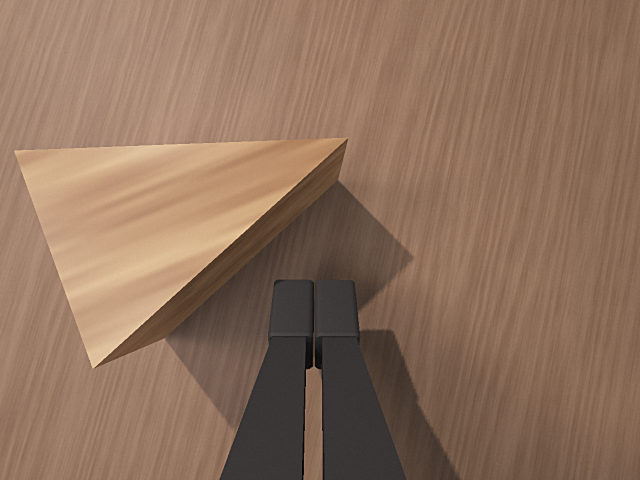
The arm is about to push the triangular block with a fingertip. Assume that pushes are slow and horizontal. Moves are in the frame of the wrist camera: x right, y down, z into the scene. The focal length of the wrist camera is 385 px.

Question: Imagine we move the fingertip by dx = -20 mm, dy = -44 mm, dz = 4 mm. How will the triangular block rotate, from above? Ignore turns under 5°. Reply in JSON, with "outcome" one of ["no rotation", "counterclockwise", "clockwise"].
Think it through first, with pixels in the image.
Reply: The push goes from [314, 297] to [240, 130].
In the image, it goes mostly up.
The center of mass is at [183, 227].
The push's line passes right of the center of mass.
Pushing up, right of the center of mass, turns it counterclockwise.
Answer: {"outcome": "counterclockwise"}
